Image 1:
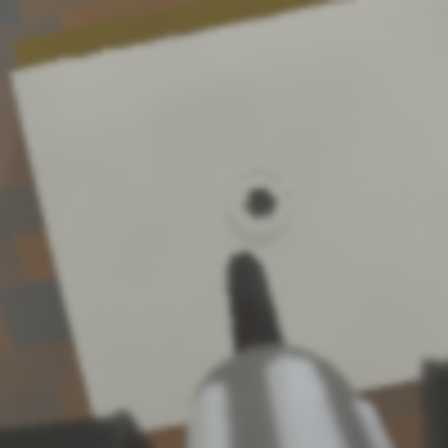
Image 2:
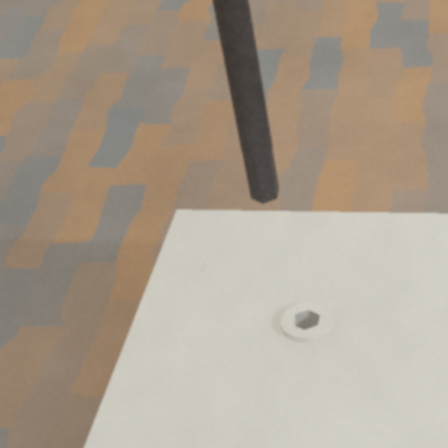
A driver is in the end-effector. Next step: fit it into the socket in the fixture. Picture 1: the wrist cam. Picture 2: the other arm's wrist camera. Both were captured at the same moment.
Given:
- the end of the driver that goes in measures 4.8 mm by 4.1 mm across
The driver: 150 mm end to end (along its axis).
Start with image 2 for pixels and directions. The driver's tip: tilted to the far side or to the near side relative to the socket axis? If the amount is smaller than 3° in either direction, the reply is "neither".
Far side
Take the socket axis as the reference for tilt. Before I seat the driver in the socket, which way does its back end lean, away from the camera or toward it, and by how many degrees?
Toward the camera, by 9 degrees.
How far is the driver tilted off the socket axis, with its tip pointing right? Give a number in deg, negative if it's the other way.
2
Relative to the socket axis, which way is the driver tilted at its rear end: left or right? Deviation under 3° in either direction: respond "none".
none
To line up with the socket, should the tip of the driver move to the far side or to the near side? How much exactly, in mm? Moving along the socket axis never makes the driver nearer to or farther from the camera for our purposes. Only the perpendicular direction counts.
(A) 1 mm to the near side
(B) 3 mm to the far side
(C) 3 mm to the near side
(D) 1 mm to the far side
A
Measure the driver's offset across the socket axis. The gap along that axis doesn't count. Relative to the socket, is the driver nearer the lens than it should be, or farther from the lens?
Farther
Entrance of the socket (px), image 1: (260, 203)
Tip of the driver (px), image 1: (244, 267)
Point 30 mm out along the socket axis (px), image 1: (233, 241)
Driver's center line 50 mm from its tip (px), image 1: (260, 351)
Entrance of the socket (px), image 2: (306, 319)
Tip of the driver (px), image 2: (265, 194)
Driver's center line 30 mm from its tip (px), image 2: (237, 40)
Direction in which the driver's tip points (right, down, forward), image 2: [0.05, 0.72, 0.69]
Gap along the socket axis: 26 mm
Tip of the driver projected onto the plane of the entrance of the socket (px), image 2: (282, 318)
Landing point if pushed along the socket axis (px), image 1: (265, 231)
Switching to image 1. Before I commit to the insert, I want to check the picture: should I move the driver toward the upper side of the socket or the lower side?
Move it toward the upper side in the picture.
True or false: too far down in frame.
True
